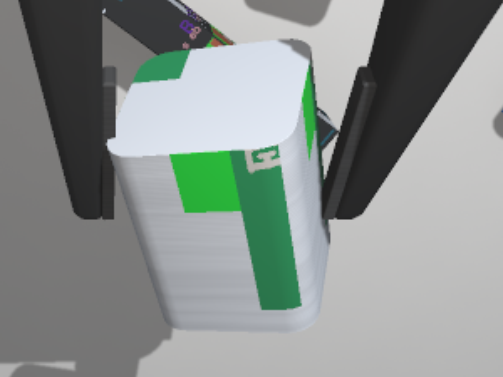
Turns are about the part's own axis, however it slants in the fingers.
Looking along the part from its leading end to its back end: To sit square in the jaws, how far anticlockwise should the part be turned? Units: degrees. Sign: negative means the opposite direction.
-16
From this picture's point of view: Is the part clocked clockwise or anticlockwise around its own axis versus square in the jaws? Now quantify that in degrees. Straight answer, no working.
16° clockwise
